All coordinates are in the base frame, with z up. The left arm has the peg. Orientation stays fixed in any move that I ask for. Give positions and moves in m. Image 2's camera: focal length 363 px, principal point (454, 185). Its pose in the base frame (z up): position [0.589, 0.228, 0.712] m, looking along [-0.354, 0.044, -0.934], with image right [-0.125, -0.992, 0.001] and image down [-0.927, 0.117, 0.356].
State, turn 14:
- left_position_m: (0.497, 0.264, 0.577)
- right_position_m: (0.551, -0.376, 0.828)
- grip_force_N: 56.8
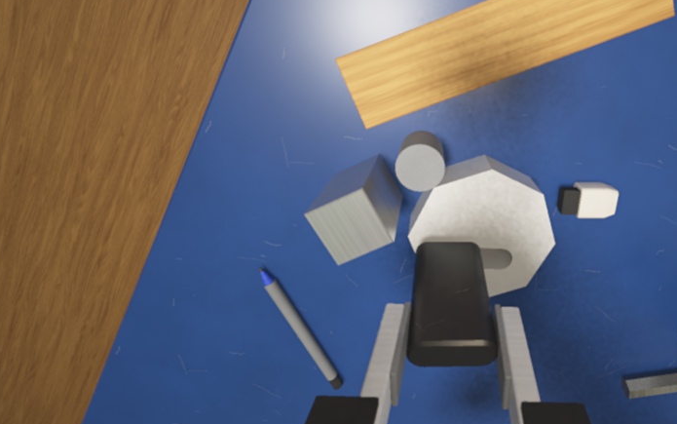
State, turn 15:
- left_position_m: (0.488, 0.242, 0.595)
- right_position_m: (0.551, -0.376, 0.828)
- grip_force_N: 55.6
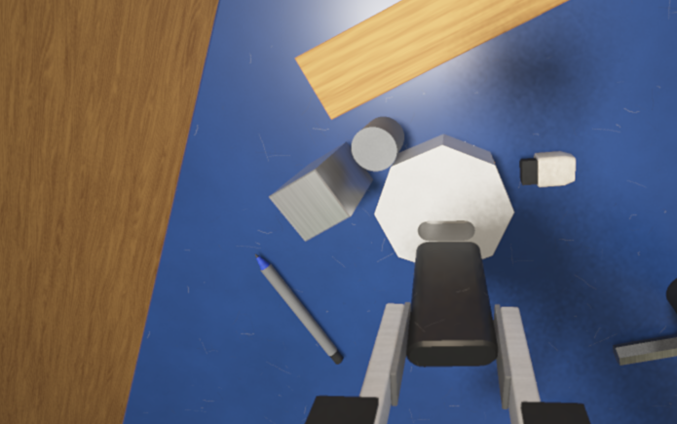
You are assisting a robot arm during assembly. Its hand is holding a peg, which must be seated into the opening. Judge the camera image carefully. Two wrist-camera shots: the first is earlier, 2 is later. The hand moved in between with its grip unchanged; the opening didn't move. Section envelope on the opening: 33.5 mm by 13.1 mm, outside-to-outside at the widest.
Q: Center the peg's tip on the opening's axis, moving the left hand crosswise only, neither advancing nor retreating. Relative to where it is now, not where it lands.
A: (-0.002, 0.002, 0.000)
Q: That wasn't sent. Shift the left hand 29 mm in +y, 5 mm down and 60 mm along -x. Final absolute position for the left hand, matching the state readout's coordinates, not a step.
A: (0.428, 0.271, 0.590)
